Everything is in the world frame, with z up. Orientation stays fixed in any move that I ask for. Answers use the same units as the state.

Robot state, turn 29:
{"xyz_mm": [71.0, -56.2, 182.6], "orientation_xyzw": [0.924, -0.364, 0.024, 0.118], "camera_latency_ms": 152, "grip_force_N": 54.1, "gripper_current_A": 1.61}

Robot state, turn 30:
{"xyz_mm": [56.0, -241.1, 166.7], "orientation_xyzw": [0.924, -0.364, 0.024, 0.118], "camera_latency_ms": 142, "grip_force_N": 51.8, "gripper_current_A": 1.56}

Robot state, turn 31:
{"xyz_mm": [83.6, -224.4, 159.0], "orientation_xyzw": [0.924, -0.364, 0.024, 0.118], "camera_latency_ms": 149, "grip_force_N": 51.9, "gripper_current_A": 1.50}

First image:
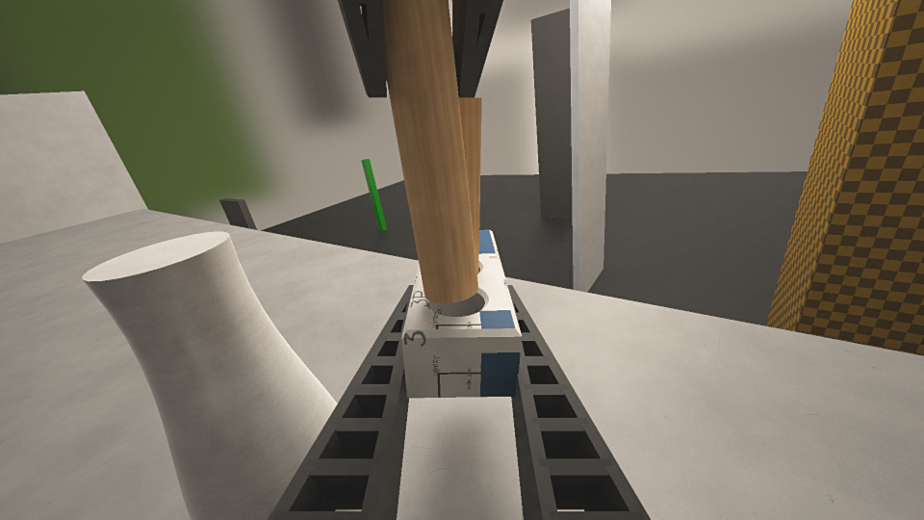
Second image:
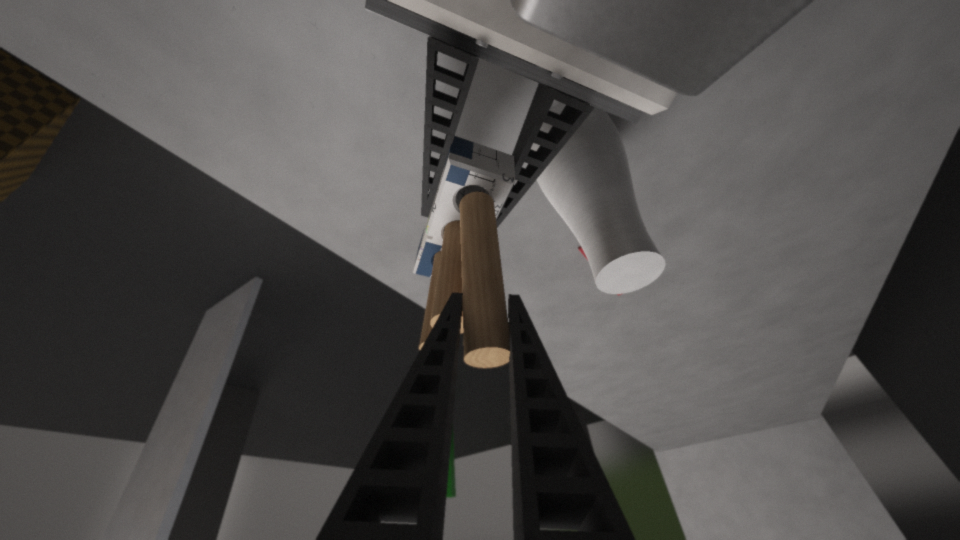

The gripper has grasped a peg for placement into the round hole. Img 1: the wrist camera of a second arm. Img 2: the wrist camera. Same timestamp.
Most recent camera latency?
149 ms

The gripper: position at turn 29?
[71.0, -56.2, 182.6]

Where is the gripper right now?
[83.6, -224.4, 159.0]
